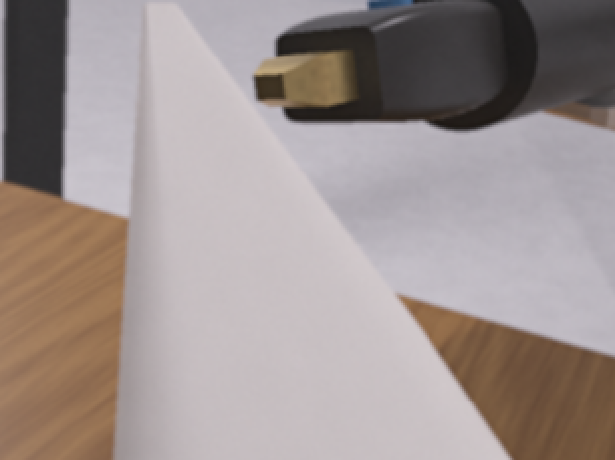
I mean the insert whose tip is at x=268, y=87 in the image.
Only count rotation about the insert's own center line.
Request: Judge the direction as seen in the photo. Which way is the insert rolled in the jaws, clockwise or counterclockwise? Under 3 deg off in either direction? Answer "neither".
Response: counterclockwise

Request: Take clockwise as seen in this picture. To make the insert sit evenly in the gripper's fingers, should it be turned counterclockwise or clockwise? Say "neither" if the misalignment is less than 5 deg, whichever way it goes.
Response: clockwise

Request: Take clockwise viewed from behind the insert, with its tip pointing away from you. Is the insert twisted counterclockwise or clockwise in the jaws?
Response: clockwise

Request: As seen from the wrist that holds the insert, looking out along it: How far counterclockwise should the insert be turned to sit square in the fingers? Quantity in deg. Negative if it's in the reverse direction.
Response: +15.6
